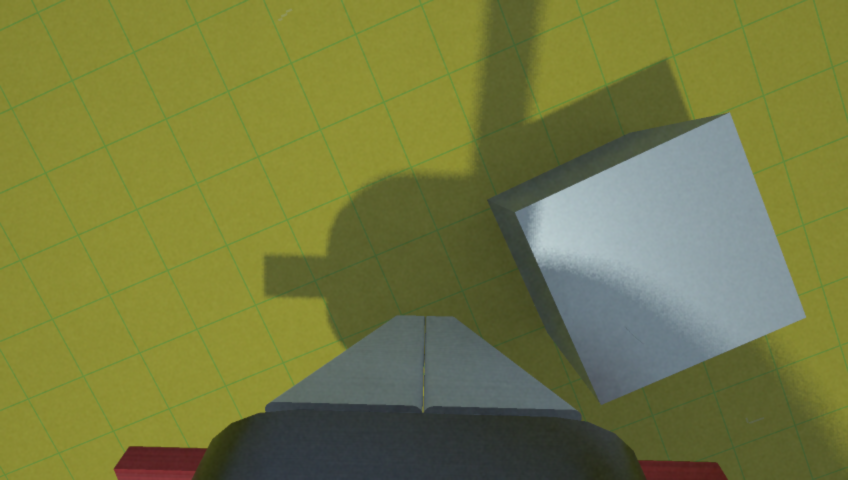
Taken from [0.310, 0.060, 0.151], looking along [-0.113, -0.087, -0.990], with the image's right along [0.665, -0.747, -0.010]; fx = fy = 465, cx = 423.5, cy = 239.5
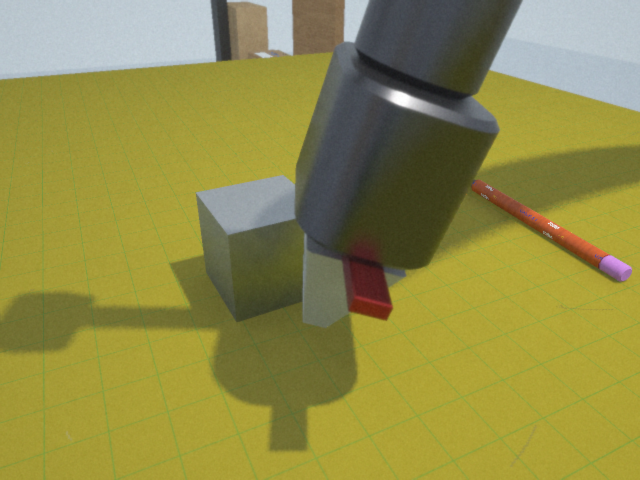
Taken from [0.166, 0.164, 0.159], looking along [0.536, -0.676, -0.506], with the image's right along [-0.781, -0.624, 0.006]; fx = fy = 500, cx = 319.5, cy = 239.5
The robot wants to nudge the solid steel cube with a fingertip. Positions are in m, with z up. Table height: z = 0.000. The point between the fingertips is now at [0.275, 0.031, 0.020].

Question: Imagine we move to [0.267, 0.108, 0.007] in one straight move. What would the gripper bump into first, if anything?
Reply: Nothing

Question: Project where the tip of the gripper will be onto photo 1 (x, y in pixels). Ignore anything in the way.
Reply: [218, 172]
